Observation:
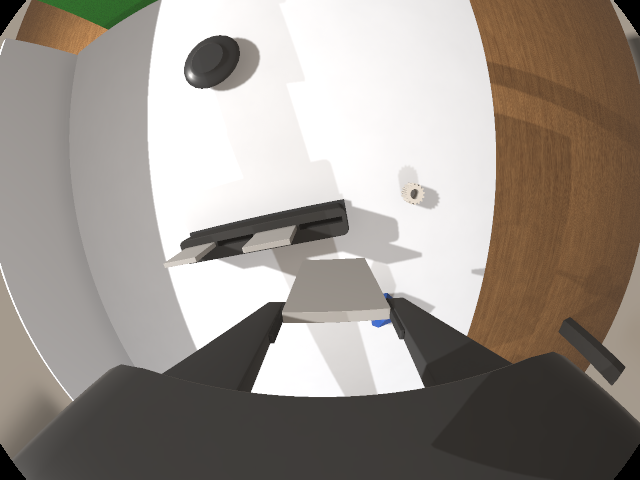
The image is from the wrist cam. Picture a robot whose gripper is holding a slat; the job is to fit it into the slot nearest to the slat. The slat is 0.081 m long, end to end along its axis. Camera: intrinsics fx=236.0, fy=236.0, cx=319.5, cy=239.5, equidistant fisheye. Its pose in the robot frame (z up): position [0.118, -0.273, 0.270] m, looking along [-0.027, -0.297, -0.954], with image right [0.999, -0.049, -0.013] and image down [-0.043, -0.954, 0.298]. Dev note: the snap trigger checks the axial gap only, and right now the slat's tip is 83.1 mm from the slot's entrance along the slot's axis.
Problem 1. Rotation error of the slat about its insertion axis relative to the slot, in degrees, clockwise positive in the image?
+8
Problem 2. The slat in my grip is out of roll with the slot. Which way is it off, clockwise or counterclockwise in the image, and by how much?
Clockwise, by 8°.
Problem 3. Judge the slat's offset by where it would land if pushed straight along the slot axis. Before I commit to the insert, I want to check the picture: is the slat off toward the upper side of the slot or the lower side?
It's off toward the lower side in the picture.
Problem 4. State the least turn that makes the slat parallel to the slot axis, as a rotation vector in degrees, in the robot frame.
[6, 1, 0]
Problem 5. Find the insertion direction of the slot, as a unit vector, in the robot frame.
[0.00, 0.00, -1.00]
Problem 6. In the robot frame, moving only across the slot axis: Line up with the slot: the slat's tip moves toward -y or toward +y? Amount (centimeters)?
1.1 cm +y
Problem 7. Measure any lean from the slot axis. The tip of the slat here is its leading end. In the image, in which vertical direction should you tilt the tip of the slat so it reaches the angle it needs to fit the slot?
Up
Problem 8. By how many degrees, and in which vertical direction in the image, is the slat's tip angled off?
6° down
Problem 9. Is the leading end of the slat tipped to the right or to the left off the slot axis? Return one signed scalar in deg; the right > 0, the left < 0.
2
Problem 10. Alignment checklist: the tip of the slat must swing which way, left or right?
left
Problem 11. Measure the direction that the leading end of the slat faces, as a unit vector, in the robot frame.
[0.02, -0.11, -0.99]
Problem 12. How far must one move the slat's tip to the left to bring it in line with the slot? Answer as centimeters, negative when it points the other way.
1.0
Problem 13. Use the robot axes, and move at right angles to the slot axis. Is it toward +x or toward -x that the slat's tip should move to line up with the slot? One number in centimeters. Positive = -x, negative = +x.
1.0
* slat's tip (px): (333, 262)
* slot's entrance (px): (320, 223)
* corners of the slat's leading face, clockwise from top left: (302, 260), (364, 257), (364, 264), (303, 267)
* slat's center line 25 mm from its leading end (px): (334, 273)
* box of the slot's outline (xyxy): [298, 216, 342, 230]
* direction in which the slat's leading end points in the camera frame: [0.04, -0.19, 0.98]
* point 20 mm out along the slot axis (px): (320, 227)
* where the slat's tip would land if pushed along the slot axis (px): (330, 232)
